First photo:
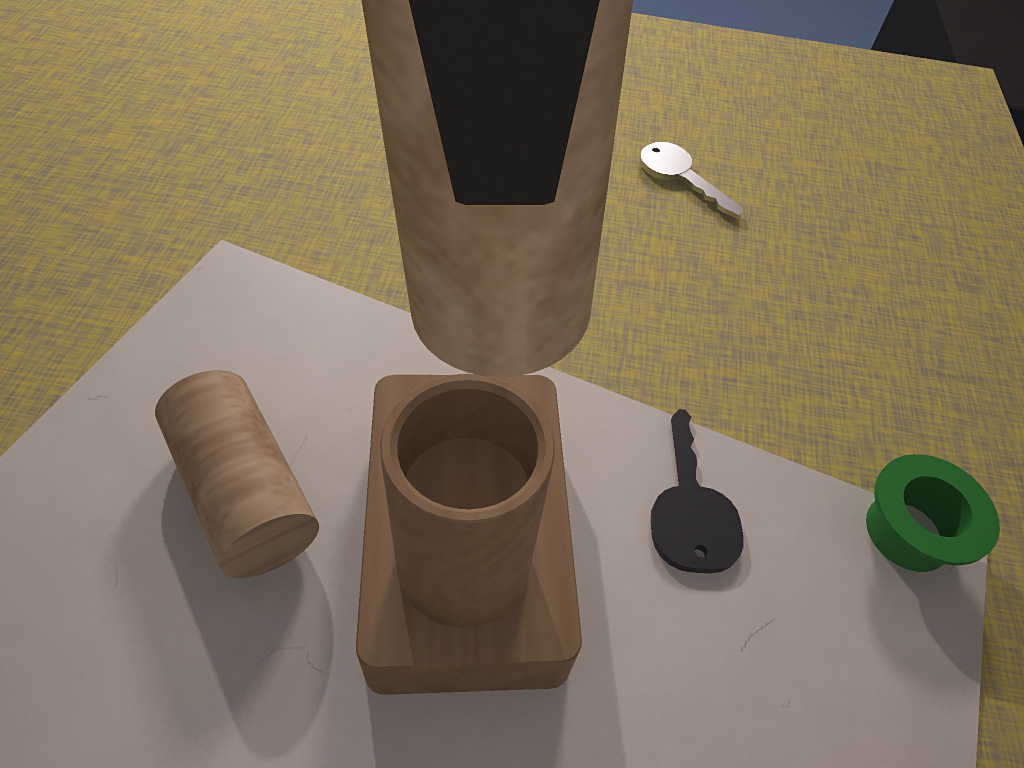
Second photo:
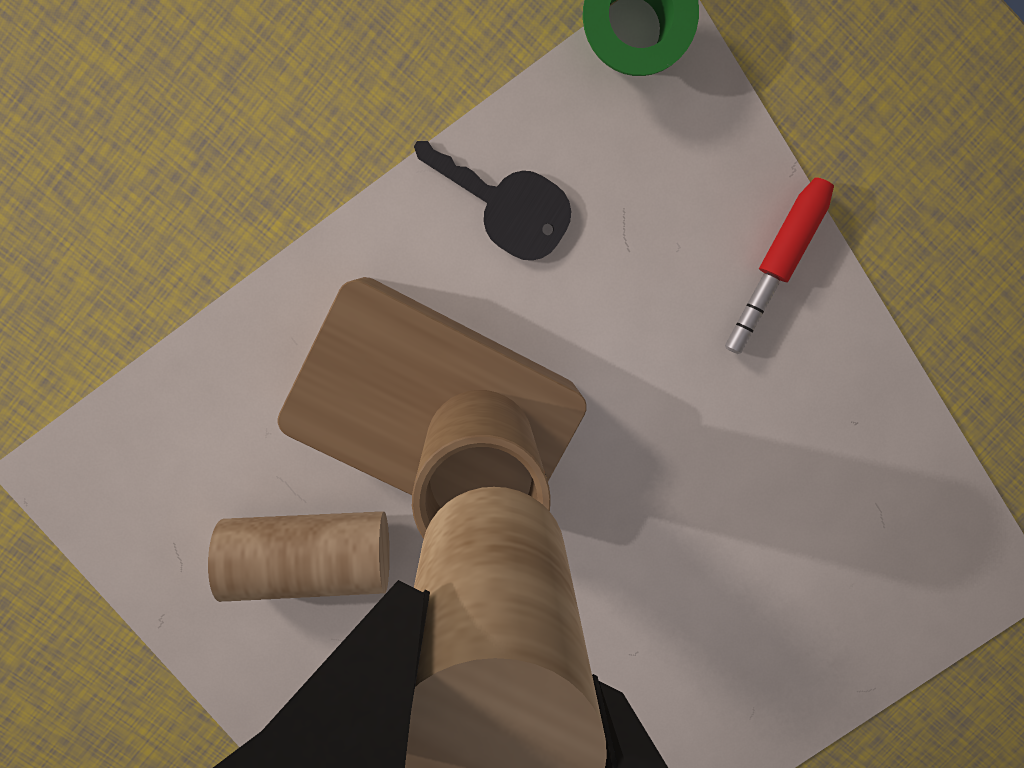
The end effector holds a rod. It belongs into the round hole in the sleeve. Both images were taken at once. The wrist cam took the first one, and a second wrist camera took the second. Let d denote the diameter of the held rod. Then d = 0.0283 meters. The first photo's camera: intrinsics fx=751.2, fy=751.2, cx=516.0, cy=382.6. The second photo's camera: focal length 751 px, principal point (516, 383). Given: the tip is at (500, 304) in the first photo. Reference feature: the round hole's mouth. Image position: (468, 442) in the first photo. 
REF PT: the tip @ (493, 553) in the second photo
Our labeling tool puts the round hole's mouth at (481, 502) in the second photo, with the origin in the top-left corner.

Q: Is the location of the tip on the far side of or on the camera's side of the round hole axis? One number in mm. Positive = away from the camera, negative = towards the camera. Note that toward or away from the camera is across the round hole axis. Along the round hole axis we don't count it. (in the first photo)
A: 0.2
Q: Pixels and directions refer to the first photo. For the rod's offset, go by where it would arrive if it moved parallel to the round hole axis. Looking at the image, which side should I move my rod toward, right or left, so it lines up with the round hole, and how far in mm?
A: Left, 4.3 mm
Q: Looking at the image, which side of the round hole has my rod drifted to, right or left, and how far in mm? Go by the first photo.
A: Right, 4.3 mm
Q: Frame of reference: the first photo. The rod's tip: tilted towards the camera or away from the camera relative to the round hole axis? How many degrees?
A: away, 1°
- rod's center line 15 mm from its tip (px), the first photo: (500, 233)
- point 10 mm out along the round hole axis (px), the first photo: (469, 414)
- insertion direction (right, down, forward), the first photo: [-0.07, 0.59, 0.80]
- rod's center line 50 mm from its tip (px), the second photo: (494, 725)
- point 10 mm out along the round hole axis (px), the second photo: (481, 516)
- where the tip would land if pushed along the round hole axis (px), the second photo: (489, 488)
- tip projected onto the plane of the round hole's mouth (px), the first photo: (489, 442)
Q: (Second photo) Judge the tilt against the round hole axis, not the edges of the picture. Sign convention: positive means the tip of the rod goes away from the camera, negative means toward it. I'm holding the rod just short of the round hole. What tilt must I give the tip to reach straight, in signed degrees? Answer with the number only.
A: 3
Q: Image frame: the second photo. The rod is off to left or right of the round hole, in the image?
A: Right
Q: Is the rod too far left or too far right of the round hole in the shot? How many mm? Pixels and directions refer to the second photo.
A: Right, 2.2 mm
